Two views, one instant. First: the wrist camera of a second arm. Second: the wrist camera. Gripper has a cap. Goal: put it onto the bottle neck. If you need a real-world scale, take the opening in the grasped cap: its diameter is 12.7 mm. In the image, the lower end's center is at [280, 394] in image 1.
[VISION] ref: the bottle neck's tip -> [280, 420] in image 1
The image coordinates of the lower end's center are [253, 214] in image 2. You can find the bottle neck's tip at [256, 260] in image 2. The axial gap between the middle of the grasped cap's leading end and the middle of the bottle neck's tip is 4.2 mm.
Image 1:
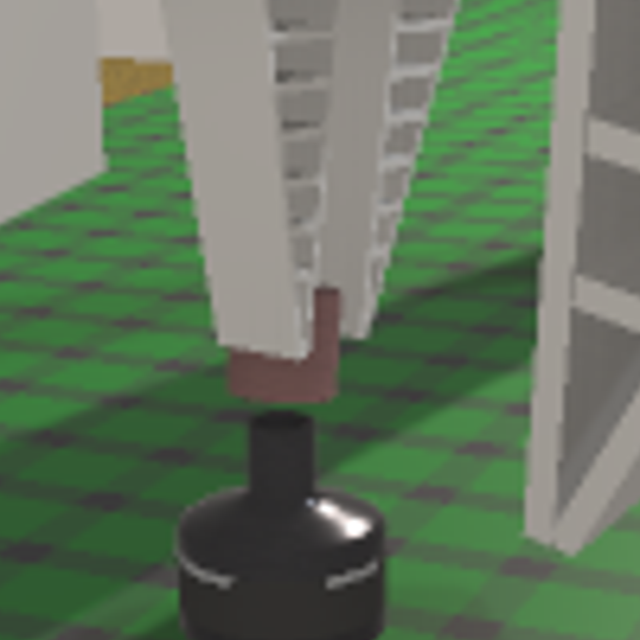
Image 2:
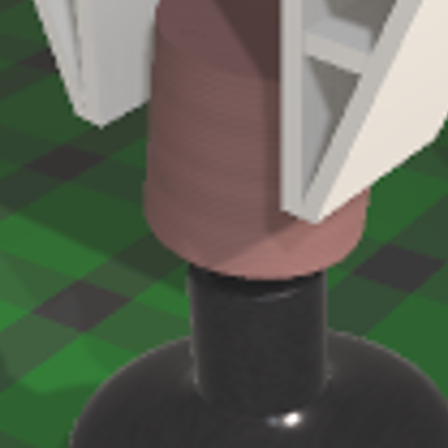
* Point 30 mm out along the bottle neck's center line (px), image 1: [278, 232]
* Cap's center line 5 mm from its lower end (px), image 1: [282, 363]
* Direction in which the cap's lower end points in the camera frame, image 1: [-0.06, 0.97, 0.22]
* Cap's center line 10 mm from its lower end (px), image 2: [266, 103]
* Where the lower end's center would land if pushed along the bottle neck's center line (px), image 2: [255, 261]
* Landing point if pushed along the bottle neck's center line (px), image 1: [281, 420]

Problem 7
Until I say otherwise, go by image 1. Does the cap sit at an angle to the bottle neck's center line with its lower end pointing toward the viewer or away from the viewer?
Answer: Toward
